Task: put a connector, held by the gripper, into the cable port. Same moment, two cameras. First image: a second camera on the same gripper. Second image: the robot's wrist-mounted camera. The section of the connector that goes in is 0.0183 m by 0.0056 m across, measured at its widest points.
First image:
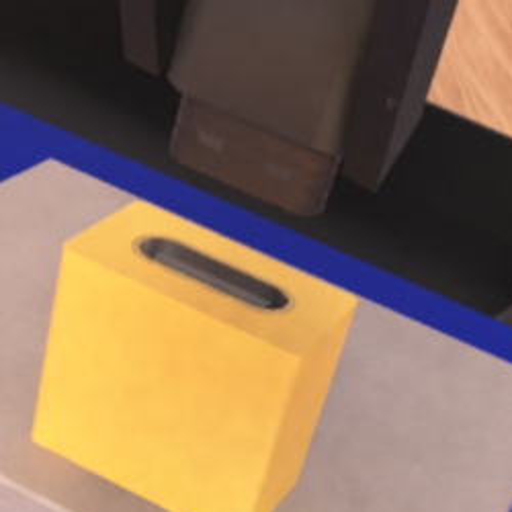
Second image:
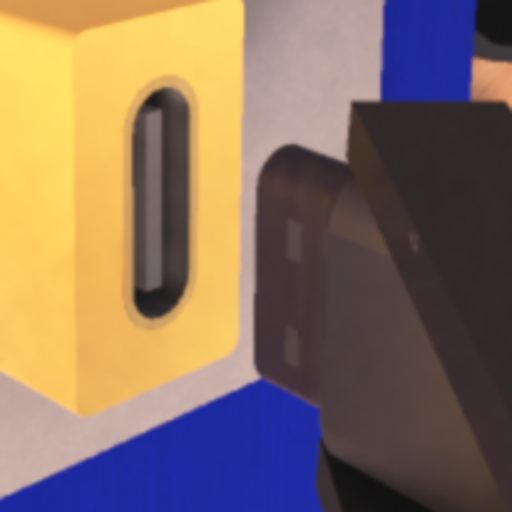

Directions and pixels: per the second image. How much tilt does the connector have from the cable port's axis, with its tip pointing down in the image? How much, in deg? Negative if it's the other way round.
-2
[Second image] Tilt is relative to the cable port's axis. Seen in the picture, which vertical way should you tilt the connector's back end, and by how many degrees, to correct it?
Up, 2°
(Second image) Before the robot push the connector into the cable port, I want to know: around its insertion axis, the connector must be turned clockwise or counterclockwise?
Clockwise
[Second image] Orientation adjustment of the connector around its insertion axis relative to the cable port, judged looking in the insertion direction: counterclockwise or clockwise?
clockwise
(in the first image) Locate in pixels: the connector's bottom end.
[245, 180]
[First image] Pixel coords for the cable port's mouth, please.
[213, 273]
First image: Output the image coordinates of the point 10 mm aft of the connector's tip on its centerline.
[271, 93]
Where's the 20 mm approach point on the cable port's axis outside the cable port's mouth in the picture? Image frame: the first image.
[255, 106]
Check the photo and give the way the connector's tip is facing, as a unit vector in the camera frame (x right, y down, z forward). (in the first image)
[-0.25, 0.74, 0.62]
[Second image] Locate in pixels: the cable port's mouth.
[161, 204]
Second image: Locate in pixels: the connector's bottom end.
[278, 262]
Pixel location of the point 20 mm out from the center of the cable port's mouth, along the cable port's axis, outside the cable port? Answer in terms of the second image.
[371, 285]
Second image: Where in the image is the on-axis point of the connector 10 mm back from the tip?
[393, 314]
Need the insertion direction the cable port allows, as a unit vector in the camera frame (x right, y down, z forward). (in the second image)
[-0.62, -0.17, 0.76]
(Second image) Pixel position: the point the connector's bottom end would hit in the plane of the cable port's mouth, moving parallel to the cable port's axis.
[161, 215]
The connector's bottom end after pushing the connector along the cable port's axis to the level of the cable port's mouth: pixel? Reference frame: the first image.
[220, 276]
